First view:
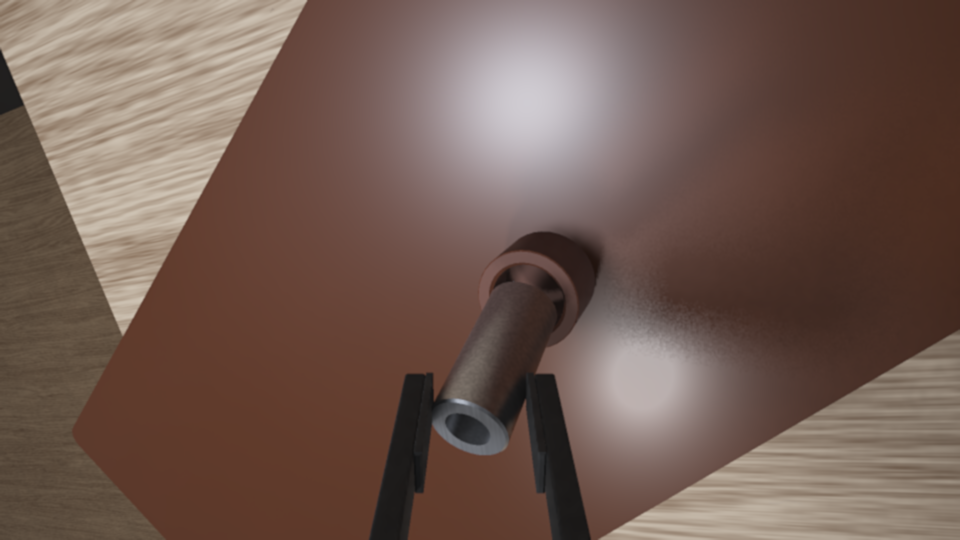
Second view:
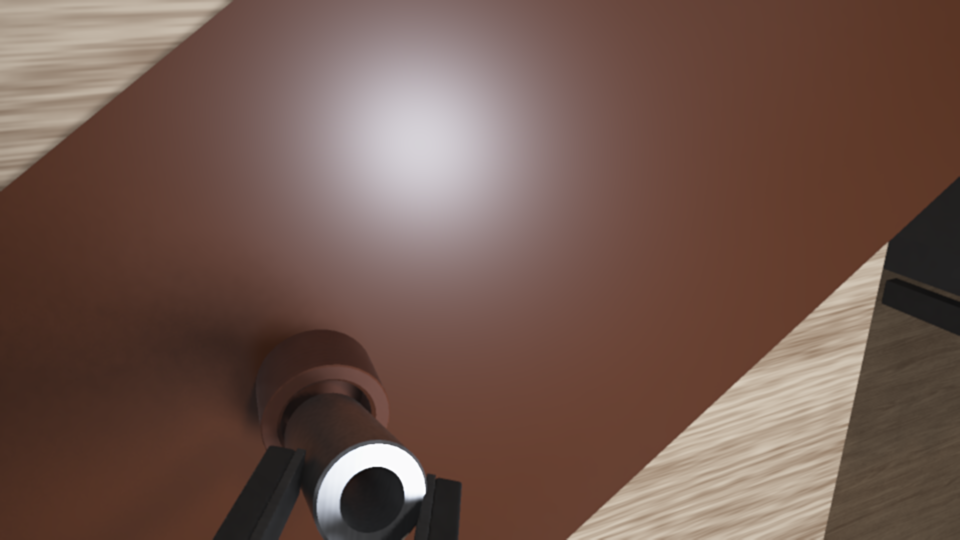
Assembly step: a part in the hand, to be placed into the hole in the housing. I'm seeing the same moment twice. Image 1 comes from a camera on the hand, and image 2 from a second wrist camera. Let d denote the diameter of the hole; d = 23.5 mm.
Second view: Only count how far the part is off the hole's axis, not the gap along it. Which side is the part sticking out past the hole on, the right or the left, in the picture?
left

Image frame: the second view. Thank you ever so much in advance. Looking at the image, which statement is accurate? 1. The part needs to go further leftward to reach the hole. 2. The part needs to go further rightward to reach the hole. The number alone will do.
2

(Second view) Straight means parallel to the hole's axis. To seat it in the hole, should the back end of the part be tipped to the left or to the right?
left

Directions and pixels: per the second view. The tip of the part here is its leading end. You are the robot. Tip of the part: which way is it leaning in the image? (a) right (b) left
b

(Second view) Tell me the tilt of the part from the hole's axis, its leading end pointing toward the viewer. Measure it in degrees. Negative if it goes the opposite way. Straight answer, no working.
-18

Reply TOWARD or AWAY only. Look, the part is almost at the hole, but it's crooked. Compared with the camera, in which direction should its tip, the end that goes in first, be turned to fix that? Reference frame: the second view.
TOWARD

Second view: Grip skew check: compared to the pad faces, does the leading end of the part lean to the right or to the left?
left

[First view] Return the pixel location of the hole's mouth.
[526, 301]

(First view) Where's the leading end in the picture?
[522, 309]

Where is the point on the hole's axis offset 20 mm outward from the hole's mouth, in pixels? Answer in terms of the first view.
[503, 327]

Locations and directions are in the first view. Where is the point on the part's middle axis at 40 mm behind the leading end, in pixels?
[476, 411]

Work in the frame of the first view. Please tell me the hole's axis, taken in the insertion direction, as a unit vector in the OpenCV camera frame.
[0.39, -0.32, 0.86]

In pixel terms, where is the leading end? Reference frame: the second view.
[328, 435]

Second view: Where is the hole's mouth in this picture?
[328, 422]

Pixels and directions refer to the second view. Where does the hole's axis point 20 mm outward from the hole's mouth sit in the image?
[341, 469]

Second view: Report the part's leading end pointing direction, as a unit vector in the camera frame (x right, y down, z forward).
[-0.40, -0.01, 0.92]

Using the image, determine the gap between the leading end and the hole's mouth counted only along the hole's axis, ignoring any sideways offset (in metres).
0.006 m

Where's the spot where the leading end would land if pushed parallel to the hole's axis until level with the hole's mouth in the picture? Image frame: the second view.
[324, 422]

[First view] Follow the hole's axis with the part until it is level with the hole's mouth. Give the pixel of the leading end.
[529, 301]

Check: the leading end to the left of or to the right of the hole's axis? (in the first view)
right

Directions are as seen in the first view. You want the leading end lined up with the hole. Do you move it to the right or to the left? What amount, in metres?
left, 0.001 m
